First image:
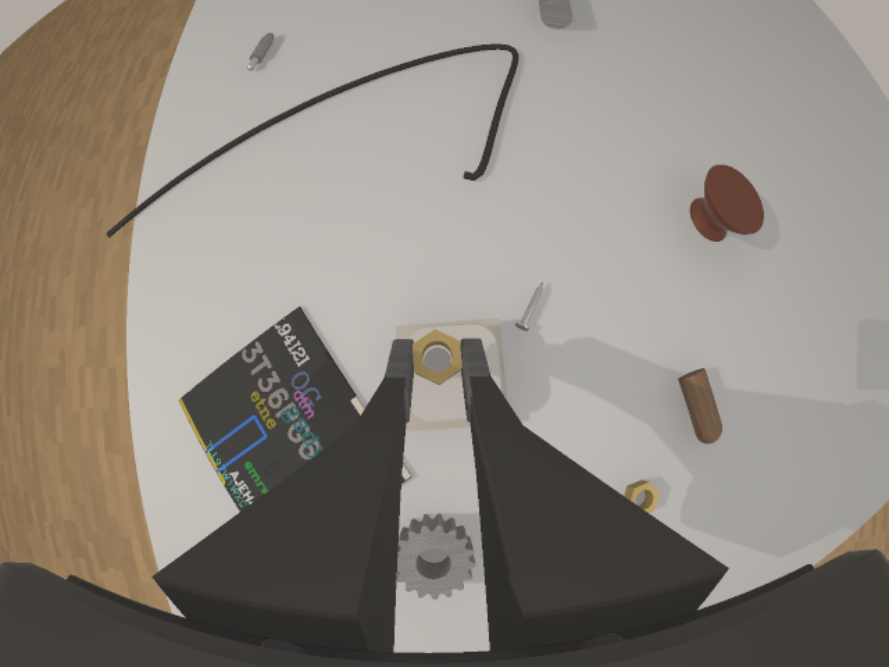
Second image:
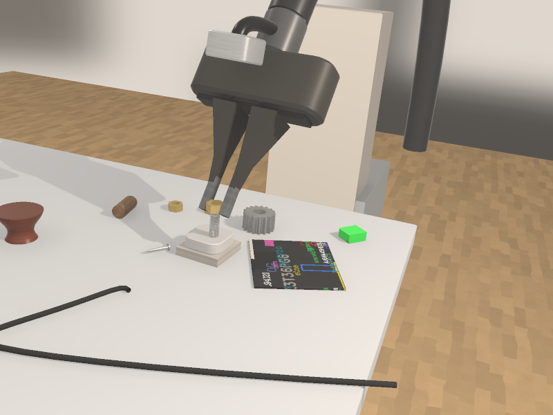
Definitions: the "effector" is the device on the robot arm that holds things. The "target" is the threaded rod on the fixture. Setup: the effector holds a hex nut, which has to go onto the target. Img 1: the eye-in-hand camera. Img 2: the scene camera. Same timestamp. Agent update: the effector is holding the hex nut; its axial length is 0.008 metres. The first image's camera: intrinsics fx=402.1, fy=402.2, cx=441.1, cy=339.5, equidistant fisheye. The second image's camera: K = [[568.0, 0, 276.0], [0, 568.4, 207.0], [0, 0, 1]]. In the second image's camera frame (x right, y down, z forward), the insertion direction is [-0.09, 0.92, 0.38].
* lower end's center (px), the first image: [437, 359]
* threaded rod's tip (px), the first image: [437, 360]
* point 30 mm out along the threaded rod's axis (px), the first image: [437, 347]
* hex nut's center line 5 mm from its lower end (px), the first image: [437, 357]
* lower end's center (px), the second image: [215, 210]
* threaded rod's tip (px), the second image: [215, 213]
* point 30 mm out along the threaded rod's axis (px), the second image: [216, 185]
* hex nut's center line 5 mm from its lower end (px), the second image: [215, 206]
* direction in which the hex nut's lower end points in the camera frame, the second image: [-0.10, 0.92, 0.38]
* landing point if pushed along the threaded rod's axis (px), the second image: [215, 213]
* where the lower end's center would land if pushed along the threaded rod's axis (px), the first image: [437, 360]
